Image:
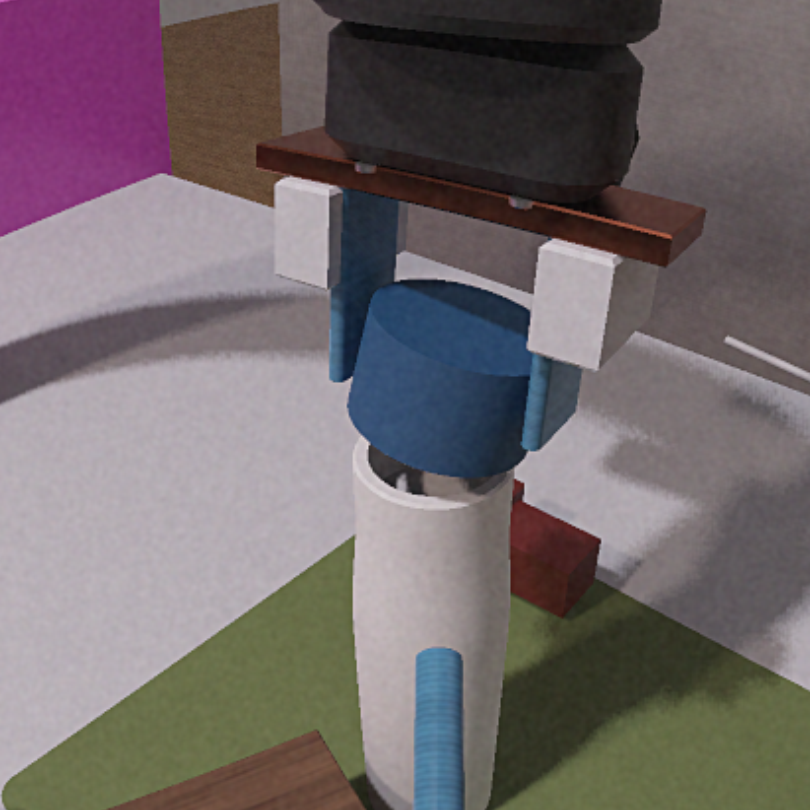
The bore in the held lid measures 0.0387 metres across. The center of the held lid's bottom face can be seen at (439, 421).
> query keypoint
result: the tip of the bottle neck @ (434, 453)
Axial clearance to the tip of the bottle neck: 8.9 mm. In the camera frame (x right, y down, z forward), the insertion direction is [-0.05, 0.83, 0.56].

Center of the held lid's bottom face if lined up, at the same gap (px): (434, 422)

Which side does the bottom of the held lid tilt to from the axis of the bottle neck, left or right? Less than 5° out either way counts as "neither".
Left

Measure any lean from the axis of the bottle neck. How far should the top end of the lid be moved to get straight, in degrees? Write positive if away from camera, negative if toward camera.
-3.5°

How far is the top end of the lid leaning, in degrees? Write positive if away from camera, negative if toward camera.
+3.5°
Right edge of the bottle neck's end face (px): (512, 455)
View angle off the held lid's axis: 59.0°
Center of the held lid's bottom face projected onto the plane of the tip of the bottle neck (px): (438, 452)

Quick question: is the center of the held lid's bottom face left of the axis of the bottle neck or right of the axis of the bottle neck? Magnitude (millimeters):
1 mm right

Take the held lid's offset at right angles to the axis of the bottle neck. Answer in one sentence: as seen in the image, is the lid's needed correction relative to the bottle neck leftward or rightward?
Its needed correction is leftward.
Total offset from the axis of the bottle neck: 1 mm
